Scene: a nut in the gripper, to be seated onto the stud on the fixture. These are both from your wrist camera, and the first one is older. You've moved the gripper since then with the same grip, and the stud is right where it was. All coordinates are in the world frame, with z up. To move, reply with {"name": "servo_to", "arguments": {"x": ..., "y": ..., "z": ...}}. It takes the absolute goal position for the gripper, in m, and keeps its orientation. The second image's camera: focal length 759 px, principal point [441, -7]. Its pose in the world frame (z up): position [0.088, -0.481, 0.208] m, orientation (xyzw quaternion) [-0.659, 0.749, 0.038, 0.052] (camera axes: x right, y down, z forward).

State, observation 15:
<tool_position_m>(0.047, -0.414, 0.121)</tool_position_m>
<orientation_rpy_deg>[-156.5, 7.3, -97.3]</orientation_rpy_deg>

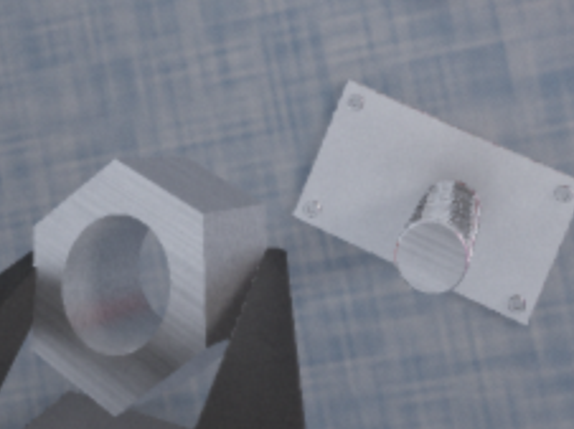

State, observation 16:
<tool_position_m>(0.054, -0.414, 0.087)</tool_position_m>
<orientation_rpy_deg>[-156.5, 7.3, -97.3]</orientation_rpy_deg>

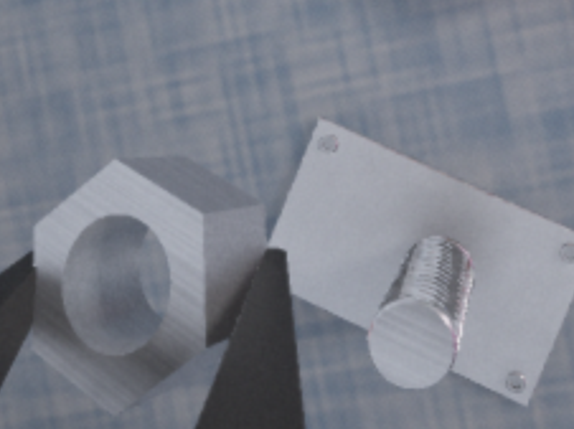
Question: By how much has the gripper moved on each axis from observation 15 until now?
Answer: (0.007, 0.000, -0.034)
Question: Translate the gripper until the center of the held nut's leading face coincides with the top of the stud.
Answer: {"name": "servo_to", "arguments": {"x": 0.023, "y": -0.444, "z": 0.052}}
